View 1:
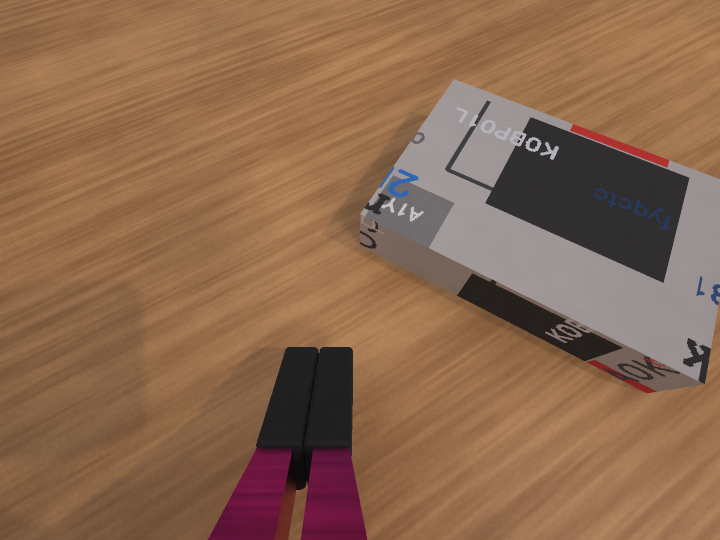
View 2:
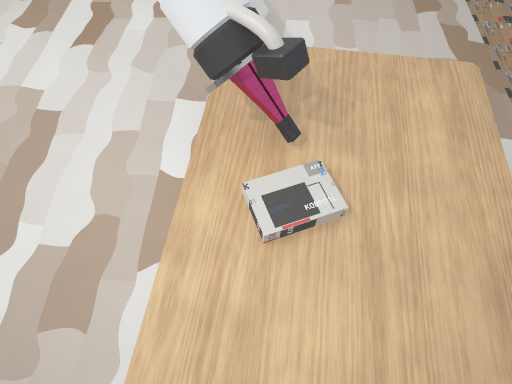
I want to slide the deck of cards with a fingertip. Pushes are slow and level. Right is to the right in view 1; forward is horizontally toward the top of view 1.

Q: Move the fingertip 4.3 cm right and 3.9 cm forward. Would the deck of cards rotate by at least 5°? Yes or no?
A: Yes

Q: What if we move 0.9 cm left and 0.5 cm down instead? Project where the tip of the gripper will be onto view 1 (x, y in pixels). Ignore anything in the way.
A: (284, 370)
